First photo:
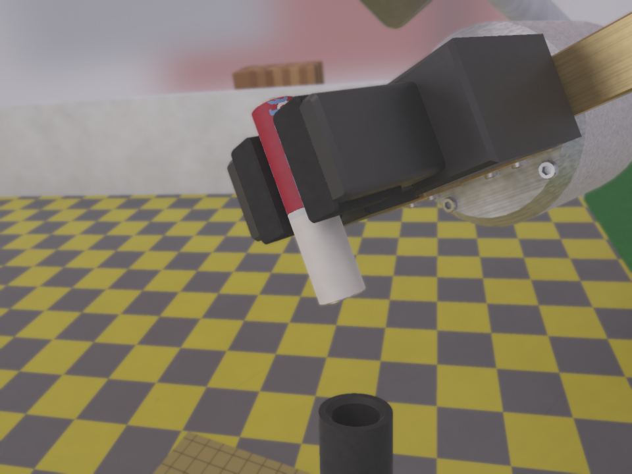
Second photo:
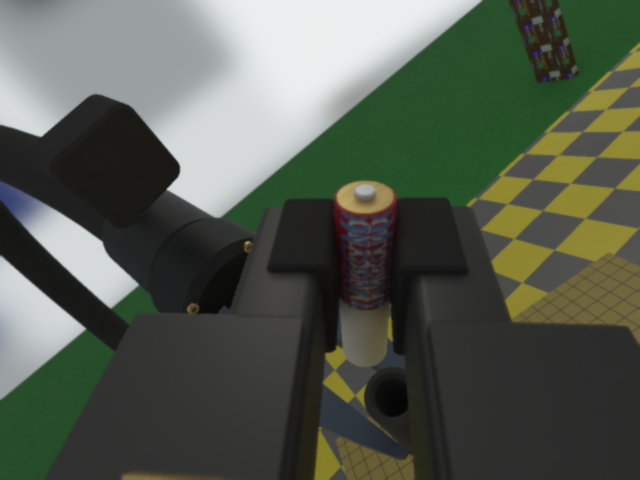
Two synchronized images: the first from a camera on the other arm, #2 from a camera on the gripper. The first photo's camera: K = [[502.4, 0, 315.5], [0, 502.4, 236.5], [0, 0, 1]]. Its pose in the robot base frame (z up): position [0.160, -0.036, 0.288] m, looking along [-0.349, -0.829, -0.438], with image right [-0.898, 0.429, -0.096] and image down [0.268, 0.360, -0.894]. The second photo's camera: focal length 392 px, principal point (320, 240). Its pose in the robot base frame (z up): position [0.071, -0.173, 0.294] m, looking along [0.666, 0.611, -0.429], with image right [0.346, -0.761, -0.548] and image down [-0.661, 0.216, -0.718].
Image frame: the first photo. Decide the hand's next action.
Tilt the grasped cell's rear end 19.2 degrees right and 9.8 degrees toward the camera, pivoting on its leading end. Move the grasped cell 2.4 mm right. Then guide it straight in.
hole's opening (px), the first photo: (355, 410)
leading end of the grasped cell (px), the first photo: (343, 297)
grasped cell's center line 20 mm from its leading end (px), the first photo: (311, 209)
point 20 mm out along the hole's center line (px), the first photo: (354, 324)
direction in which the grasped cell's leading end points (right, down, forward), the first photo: [0.34, 0.94, -0.03]
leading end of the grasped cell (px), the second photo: (364, 348)
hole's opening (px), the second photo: (391, 395)
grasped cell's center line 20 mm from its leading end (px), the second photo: (364, 292)
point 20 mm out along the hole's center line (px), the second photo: (368, 367)
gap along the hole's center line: 26.2 mm
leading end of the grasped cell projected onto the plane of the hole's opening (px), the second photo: (395, 387)
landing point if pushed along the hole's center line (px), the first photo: (344, 411)
